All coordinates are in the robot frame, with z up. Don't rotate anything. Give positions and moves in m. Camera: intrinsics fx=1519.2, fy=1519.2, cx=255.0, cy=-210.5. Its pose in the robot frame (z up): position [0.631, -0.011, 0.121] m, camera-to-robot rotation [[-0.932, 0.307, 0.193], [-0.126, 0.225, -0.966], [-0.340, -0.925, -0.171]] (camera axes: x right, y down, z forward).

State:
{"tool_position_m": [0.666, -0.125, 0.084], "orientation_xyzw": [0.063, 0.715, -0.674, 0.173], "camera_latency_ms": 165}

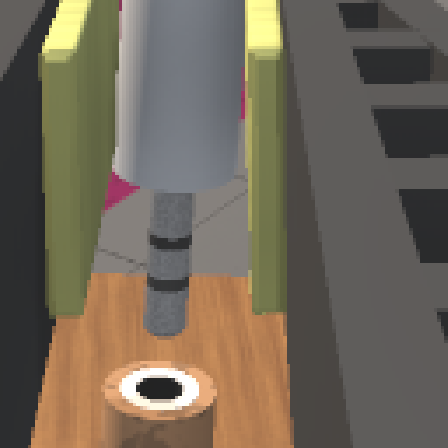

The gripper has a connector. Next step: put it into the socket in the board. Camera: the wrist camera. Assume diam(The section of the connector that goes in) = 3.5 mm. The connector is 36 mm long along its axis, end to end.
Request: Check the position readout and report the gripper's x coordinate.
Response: 0.666 m

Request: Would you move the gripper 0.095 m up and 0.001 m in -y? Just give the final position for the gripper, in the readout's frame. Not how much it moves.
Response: [0.666, -0.126, 0.179]
